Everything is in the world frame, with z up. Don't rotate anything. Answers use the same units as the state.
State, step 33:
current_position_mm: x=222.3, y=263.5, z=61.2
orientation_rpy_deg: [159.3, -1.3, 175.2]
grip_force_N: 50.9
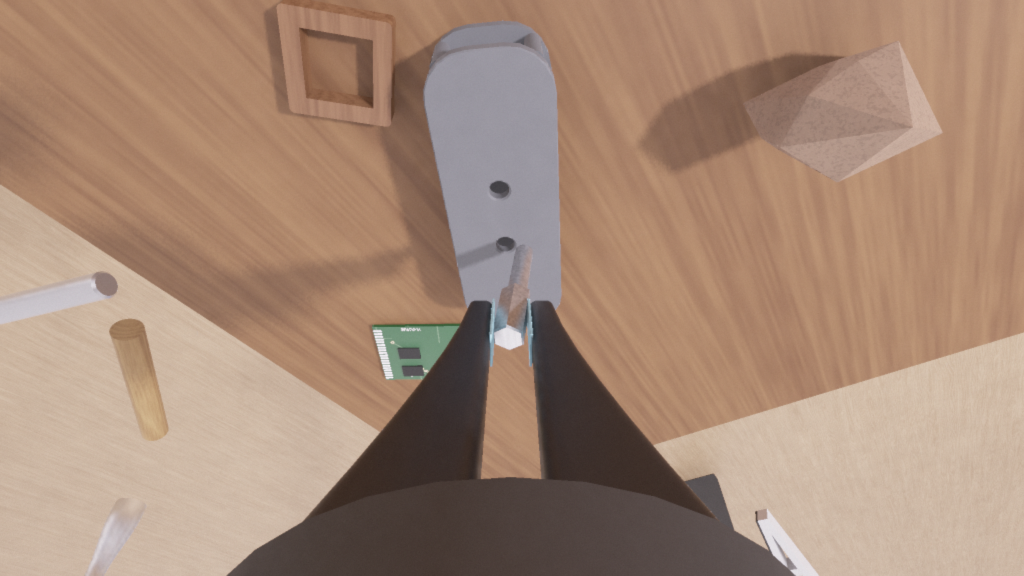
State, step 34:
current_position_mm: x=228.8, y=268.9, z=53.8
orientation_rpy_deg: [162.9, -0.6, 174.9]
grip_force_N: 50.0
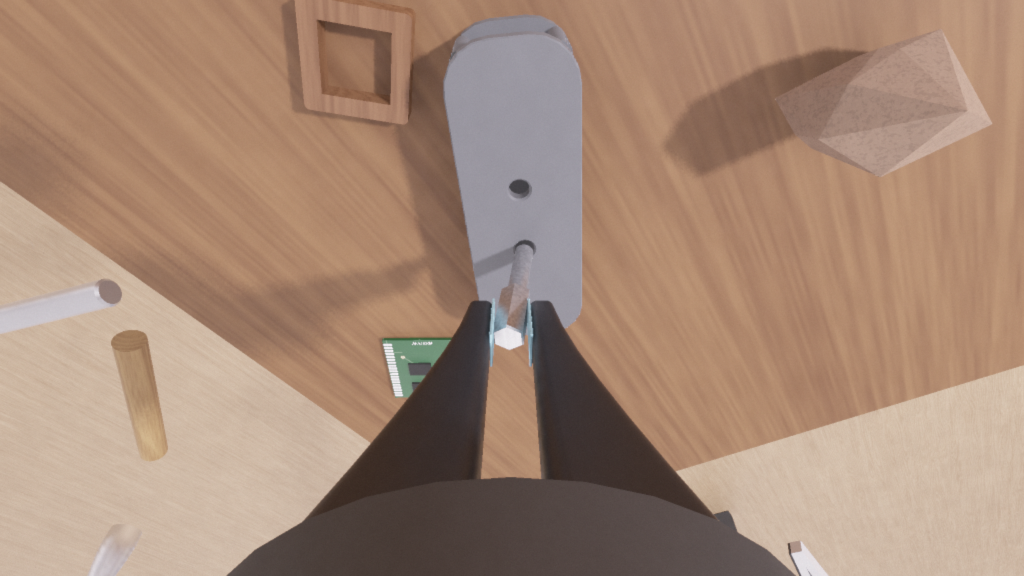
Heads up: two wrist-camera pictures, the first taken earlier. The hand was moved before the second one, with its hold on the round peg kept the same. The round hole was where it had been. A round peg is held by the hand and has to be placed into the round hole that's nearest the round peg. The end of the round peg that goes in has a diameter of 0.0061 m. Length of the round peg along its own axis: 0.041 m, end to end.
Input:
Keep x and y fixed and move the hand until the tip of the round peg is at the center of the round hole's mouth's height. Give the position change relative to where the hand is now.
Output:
x=0.0, y=0.0, z=-1.6

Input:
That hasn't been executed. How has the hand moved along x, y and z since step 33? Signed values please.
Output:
x=6.5, y=5.4, z=-7.4
